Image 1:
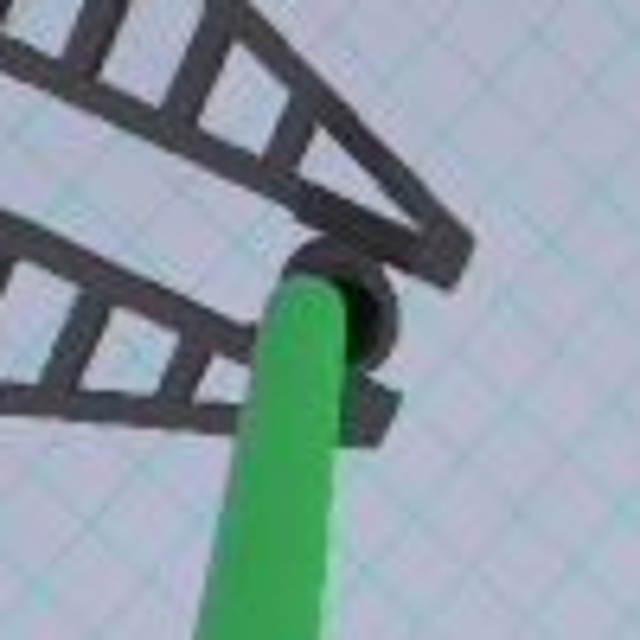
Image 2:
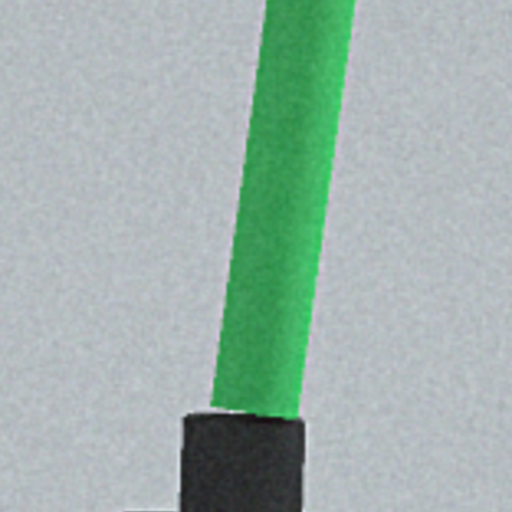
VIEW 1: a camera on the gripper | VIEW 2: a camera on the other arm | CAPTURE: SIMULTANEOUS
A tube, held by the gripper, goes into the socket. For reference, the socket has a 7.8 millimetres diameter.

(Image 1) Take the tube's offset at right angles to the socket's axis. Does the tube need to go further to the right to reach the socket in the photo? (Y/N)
Y

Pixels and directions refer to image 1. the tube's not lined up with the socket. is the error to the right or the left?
to the left

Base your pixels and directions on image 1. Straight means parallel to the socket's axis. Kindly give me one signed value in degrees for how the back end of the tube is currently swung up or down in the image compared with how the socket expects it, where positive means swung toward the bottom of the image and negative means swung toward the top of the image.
+5.0°

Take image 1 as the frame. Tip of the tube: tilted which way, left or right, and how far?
2.9° to the right

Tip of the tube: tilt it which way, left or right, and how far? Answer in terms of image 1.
2.9° to the left

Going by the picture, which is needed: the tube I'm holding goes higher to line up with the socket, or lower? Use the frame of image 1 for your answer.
lower

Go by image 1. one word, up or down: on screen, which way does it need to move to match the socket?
down
